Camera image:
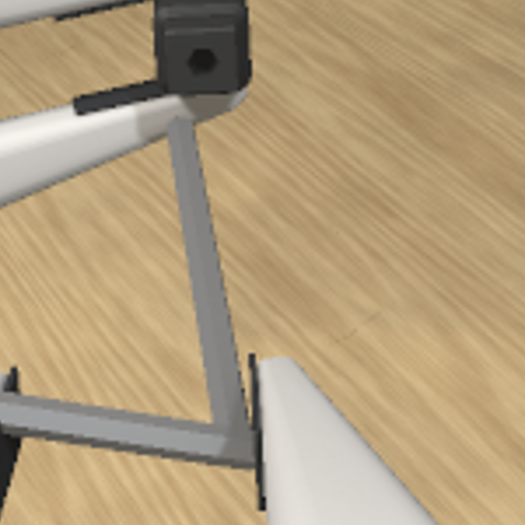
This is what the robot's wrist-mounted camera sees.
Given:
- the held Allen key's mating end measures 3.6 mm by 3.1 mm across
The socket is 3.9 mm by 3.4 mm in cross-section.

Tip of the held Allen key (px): (180, 128)
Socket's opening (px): (202, 62)
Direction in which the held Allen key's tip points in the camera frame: [-0.08, -0.52, 0.85]

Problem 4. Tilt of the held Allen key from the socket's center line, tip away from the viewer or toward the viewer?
Toward

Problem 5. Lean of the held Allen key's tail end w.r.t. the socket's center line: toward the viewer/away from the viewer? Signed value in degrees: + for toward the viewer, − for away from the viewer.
-7

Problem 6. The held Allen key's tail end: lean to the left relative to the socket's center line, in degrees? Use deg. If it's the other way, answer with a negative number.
-5

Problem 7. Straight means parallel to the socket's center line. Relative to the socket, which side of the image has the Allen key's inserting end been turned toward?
Left

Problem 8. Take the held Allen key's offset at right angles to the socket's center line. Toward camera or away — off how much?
8 mm away from the camera.

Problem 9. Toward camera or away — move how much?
8 mm toward the camera.

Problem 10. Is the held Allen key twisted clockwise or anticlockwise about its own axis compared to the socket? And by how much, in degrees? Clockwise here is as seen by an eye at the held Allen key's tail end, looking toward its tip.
Hard to tell from this view: somewhere between 37° clockwise and 8° clockwise. A closer look or another angle would help.

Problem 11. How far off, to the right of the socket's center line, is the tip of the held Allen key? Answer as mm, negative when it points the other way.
-3

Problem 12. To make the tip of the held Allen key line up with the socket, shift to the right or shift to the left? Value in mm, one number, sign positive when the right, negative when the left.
3
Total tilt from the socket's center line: 8°
